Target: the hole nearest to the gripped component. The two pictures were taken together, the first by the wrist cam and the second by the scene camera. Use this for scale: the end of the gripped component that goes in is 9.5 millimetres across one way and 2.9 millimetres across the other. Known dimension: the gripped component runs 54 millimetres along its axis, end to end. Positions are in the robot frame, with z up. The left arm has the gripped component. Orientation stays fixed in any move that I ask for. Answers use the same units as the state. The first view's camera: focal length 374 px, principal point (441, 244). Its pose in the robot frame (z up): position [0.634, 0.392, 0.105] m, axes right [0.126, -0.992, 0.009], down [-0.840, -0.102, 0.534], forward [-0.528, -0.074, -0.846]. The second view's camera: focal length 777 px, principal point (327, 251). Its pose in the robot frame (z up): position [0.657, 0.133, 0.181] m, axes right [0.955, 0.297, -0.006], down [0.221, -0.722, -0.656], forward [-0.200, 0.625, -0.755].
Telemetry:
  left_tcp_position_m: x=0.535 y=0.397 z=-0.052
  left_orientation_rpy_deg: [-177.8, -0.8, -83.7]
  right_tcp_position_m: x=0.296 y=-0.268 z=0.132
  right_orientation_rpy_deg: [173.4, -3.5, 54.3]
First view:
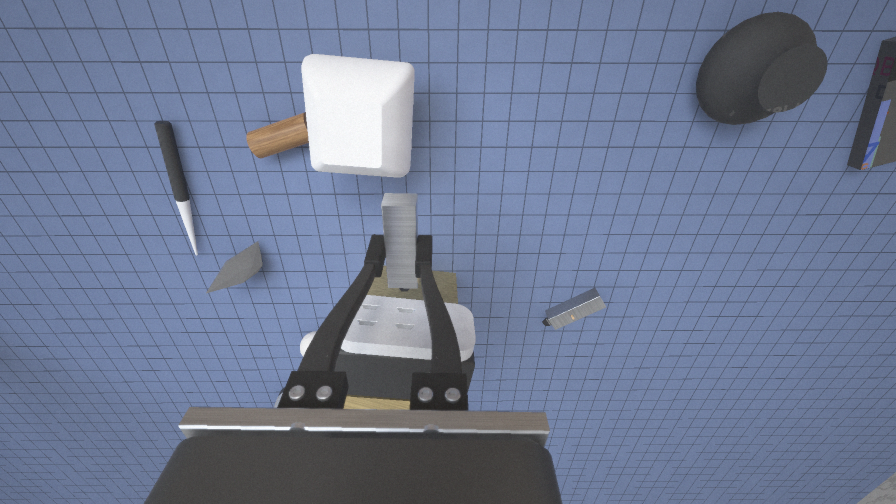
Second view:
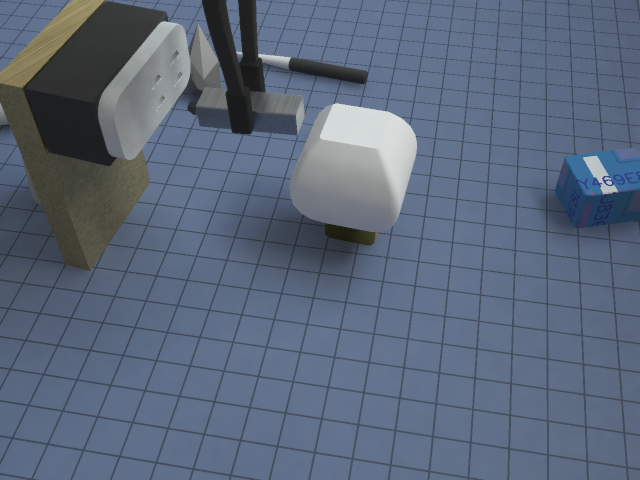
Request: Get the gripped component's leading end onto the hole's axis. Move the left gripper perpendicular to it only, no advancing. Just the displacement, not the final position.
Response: x=0.000 y=-0.002 z=0.000

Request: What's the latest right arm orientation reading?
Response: [173.4, -3.5, 54.3]
